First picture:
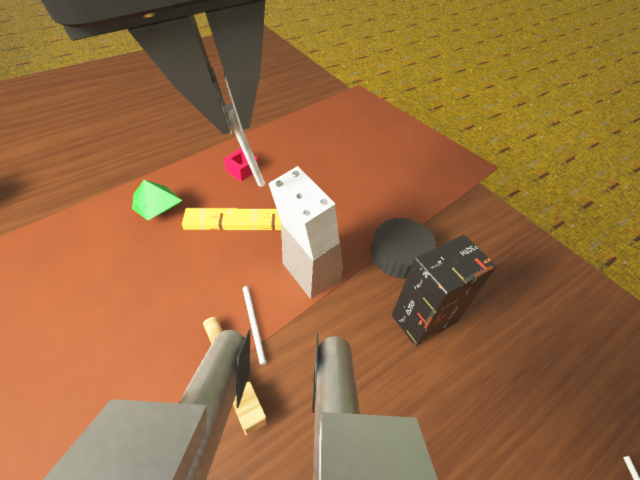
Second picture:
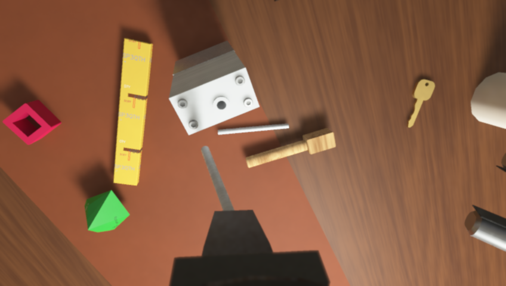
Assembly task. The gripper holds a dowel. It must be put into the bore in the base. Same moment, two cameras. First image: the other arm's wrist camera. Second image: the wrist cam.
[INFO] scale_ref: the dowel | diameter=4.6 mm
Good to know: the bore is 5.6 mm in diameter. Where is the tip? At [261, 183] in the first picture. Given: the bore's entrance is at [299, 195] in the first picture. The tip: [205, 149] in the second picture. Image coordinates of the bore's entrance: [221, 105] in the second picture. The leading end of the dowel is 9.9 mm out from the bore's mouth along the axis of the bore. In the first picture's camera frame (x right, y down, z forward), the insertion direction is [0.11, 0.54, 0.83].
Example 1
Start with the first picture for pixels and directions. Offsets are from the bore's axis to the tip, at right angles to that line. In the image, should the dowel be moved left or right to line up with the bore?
Right

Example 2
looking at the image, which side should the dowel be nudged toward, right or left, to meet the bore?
right

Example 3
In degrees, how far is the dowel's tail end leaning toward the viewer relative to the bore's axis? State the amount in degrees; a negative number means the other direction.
9

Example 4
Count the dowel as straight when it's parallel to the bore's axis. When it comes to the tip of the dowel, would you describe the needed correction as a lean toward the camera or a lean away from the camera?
Toward

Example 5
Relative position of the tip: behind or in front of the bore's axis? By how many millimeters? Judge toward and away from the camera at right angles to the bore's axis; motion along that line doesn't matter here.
behind, 11 mm

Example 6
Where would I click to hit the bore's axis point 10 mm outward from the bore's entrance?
[297, 186]

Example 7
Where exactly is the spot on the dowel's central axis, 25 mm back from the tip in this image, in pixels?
[251, 161]

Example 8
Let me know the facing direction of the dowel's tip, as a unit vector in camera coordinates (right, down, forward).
[0.09, 0.41, 0.91]

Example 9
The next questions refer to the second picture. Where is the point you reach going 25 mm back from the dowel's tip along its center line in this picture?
[214, 174]

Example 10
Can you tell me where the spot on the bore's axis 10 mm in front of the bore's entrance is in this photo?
[223, 111]

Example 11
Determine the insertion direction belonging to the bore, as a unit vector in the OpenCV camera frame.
[-0.19, -0.48, 0.86]

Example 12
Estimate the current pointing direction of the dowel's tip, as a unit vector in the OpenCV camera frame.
[-0.33, -0.49, 0.81]

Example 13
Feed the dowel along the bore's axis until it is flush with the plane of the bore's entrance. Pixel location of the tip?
[204, 141]

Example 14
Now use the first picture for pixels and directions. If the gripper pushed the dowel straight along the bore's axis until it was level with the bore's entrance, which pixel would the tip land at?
[264, 192]
